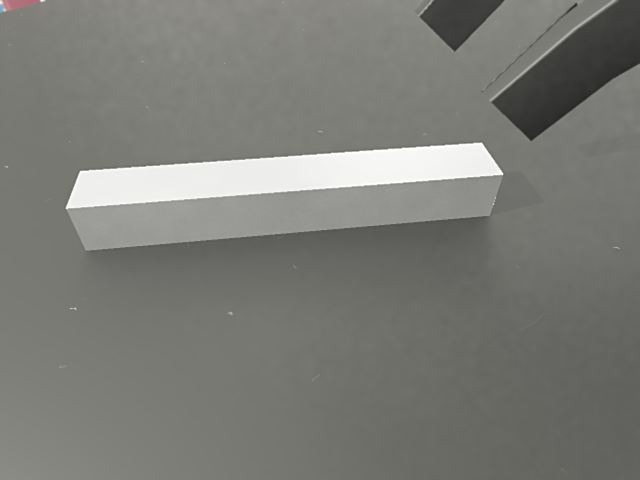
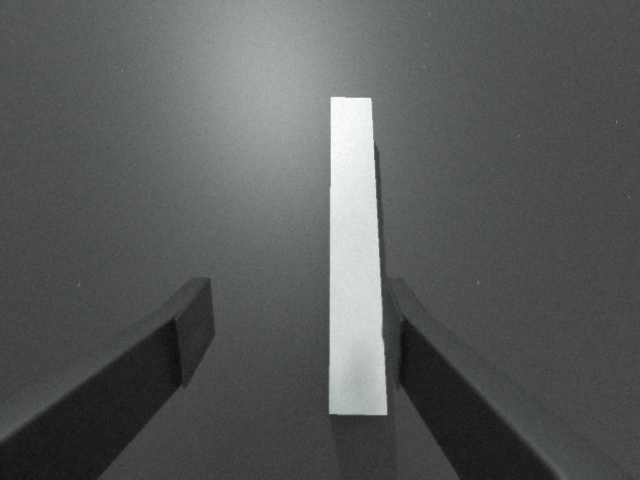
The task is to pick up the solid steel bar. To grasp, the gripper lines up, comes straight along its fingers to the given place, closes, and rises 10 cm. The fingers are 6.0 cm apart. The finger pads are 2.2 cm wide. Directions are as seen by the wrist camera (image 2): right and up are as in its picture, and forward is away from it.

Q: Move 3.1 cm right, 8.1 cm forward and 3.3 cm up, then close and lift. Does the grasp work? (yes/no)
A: yes

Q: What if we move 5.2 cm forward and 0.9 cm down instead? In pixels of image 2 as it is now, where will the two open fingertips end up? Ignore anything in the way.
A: (242, 306) and (365, 307)

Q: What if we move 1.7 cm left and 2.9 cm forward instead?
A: (192, 294) and (331, 295)

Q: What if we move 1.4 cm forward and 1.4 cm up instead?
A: (222, 265) and (376, 265)

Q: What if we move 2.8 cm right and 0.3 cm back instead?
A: (292, 308) and (465, 308)

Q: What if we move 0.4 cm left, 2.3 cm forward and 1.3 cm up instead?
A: (218, 265) and (363, 265)

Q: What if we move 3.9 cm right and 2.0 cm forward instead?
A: (321, 298) and (469, 298)

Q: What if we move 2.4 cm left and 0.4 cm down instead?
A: (145, 316) and (314, 317)

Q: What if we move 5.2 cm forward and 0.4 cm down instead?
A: (242, 296) and (364, 296)
